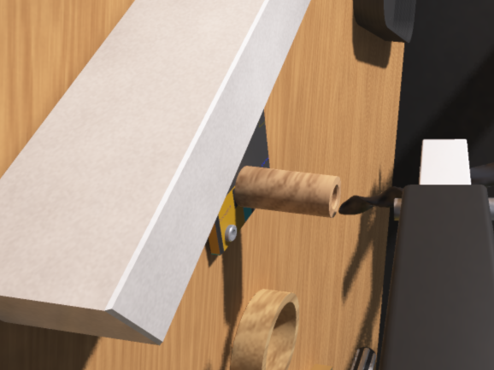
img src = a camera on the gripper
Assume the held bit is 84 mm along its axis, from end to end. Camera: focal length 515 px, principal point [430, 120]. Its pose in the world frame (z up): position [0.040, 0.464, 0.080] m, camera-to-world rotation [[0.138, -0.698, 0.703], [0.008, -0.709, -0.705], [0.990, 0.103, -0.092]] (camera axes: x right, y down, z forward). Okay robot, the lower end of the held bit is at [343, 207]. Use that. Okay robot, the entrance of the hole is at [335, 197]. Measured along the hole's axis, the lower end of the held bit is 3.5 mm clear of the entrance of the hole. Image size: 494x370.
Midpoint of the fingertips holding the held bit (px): [444, 178]
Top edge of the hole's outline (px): [336, 186]
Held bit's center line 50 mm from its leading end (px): [461, 181]
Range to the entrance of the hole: 19.0 cm
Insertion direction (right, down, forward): [-0.99, -0.10, 0.09]
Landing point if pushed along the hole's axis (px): [334, 206]
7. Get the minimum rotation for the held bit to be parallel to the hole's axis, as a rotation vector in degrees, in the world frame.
[34, 6, 0]
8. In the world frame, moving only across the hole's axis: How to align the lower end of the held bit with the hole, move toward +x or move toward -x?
+x
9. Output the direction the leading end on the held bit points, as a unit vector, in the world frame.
[0.09, -0.56, -0.82]
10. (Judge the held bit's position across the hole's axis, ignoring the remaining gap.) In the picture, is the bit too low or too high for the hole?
It's too low in the picture.
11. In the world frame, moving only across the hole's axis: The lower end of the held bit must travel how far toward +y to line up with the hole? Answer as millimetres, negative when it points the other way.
+2.3
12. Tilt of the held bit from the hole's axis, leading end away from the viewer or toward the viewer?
Away
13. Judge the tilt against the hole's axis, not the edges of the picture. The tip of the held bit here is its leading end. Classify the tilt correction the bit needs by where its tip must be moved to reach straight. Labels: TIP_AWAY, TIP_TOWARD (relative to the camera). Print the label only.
TIP_TOWARD
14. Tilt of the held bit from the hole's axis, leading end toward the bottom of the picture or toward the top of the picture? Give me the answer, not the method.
Down
